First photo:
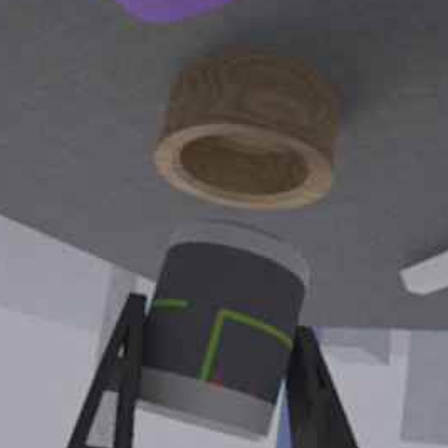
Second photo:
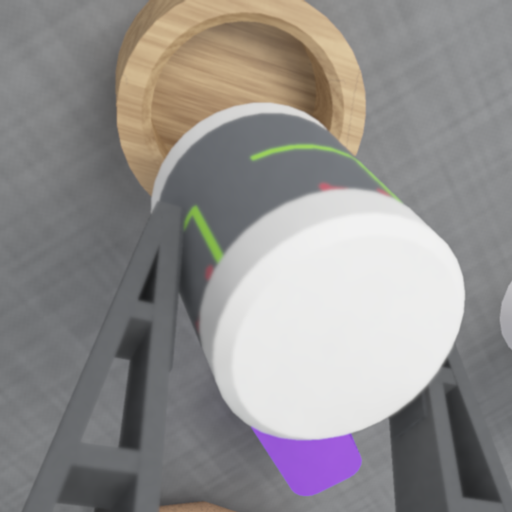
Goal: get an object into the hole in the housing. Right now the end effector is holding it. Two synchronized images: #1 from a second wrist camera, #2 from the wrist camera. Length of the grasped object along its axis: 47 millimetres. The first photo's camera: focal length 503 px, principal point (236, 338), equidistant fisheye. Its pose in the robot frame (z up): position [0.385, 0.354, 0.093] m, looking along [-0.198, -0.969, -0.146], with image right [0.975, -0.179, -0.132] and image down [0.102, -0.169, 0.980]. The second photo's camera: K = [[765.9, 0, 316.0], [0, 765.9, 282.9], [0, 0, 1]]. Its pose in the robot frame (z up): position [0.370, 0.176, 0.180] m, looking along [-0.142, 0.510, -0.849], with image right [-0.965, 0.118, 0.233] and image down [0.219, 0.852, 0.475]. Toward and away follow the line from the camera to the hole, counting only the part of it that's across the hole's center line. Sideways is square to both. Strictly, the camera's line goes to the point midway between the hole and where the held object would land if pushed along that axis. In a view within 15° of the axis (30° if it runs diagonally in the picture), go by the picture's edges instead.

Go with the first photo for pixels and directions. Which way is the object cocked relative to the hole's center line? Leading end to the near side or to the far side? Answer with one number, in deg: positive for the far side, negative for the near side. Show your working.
If it were straight, the object would be seen about 71° from end-on
It's seen about 69° from end-on
Its rear end leans 71 - 69 = 2° to the near side, so its leading end points to the far side
Answer: 2

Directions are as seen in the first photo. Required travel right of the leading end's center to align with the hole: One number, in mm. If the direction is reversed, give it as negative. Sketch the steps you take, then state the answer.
Leading end at (242, 249), hole at (243, 172)
Gap along the axis ≈ 26.0 mm
Pushed straight in, it lands at (254, 162)
Its miss has a component of 9.7 px right
Scale that way ≈ 3.52 px/mm
Offset = 9.7 / 3.52 = 2.8 mm
Answer: -2.8

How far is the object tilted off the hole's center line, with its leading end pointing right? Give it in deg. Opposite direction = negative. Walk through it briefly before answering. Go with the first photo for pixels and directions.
Leading end at (242, 249)
30 mm back along its center line: (211, 359)
If it were straight, that would be at (226, 363)
The difference has a component of 16.1 px left
At about 4.02 px/mm, that's 16.1 / 4.02 = 4.0 mm
Its rear end leans asin(4.0 / 30) = 8° that way, so its leading end points right
Answer: 8

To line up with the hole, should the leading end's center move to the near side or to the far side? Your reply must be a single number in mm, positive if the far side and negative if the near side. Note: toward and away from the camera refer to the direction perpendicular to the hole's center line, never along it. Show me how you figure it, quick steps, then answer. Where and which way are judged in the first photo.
The first photo: leading end at (242, 249), hole at (243, 172)
The second photo: leading end at (250, 197), hole at (245, 118)
Let g be the gap along the axis, d the offset away from the first photo's camera, and s the offset to the right in the first photo
s ≈ 2.8 mm
In the first photo it looks 19.9 mm out along the axis: 0.89 g + 0.46 d = 19.9
In the second photo it looks 12.8 mm out along the axis: 0.32 g - 0.82 d - 0.48 s = 12.8
Solving: g = 26.0 mm, d = -7.1 mm
Answer: 7.1

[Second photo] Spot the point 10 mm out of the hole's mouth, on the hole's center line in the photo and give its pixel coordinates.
(253, 133)

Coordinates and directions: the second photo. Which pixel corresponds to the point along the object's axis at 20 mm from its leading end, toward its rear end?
(286, 249)

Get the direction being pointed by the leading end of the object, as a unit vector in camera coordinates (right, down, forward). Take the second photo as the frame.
[-0.35, -0.51, 0.79]

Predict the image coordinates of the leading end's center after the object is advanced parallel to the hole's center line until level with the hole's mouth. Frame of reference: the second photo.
(231, 151)
